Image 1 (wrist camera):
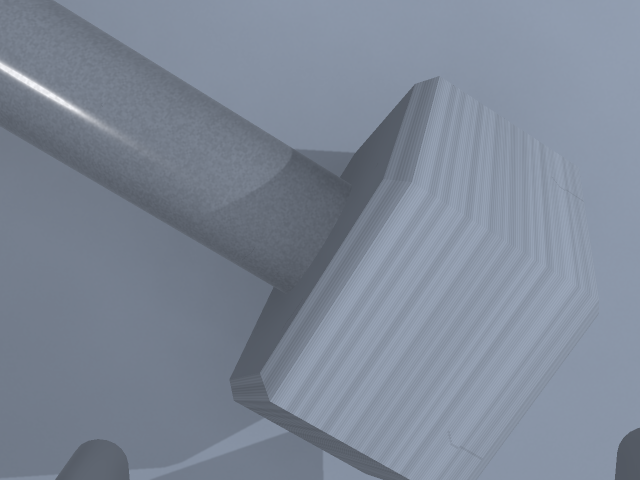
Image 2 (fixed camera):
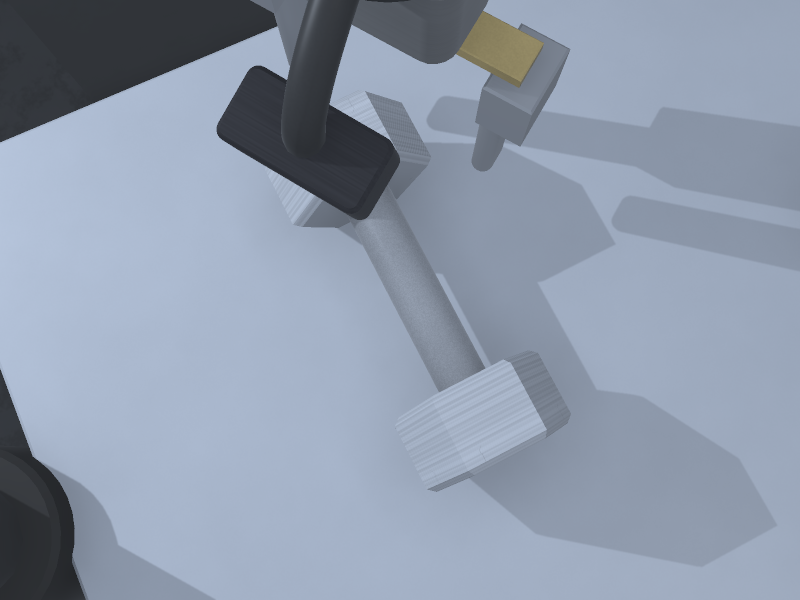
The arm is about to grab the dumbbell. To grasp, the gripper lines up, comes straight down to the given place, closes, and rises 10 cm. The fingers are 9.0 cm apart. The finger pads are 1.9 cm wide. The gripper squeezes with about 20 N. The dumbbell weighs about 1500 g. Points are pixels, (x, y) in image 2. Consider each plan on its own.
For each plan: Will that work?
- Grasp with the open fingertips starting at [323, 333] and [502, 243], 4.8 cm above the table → No.
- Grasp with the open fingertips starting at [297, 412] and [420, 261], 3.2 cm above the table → No.
